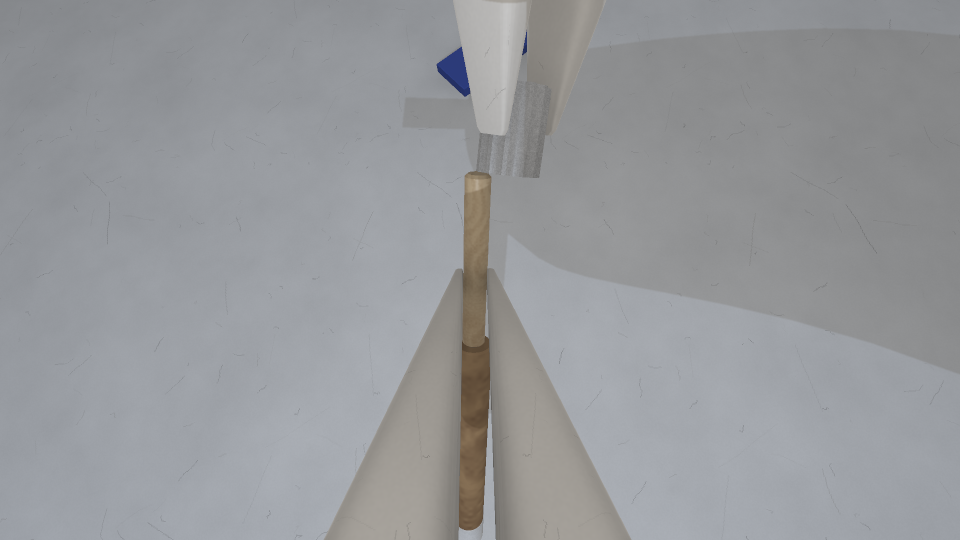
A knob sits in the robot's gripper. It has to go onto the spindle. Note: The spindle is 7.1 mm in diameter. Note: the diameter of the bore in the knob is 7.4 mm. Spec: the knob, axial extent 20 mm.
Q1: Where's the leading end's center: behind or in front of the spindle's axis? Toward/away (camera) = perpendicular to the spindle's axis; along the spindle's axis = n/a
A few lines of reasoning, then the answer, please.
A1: Leading end at (507, 174), spindle at (478, 173)
Gap along the axis ≈ 1.4 mm
Pushed straight on, it lands at (507, 180)
Its miss has a component of 5.9 px toward the viewer
Scale that way ≈ 0.84 px/mm
Offset = 5.9 / 0.84 = 7.0 mm
Answer: in front
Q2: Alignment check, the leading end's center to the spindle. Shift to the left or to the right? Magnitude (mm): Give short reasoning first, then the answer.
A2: Leading end at (507, 174), spindle at (478, 173)
Gap along the axis ≈ 1.4 mm
Pushed straight on, it lands at (507, 180)
Its miss has a component of 29.2 px to the right
Scale that way ≈ 3.93 px/mm
Offset = 29.2 / 3.93 = 7.4 mm
Answer: left, 7.4 mm
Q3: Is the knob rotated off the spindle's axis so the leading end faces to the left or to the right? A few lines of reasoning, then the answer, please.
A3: Leading end at (507, 174)
10 mm back along its center line: (512, 131)
If it were straight, that would be at (509, 131)
The difference has a component of 2.9 px to the right
At about 4.25 px/mm, that's 2.9 / 4.25 = 0.7 mm
Its rear end leans asin(0.7 / 10) = 4° that way, so its leading end points to the left
Answer: left
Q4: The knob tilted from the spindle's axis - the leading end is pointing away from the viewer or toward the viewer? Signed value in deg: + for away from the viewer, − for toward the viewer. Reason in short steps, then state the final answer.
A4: If it were straight, the knob would be seen about 78° from end-on
It's seen about 88° from end-on
Its rear end leans 88 - 78 = 10° away from the viewer, so its leading end points toward the viewer
Answer: -10
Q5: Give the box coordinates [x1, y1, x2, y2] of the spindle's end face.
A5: [467, 171, 488, 175]
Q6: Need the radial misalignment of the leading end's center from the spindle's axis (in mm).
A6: 10.2 mm
